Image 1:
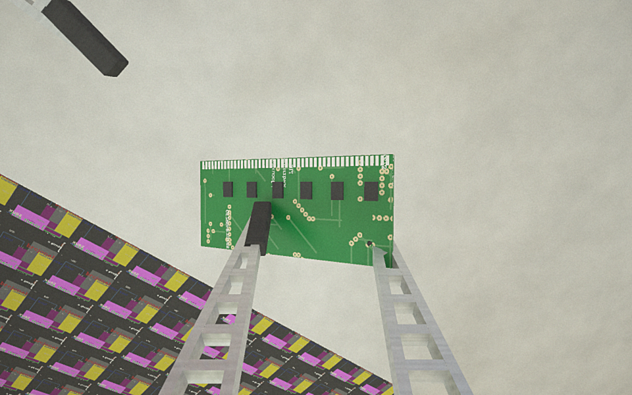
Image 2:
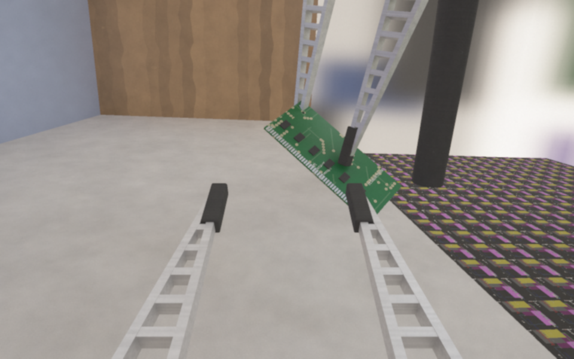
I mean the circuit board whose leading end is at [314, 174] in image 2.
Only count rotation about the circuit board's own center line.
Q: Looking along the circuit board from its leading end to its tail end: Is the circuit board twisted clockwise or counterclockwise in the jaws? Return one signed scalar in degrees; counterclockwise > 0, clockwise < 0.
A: -29.3

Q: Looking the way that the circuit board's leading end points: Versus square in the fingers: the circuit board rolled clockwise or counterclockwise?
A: Counterclockwise
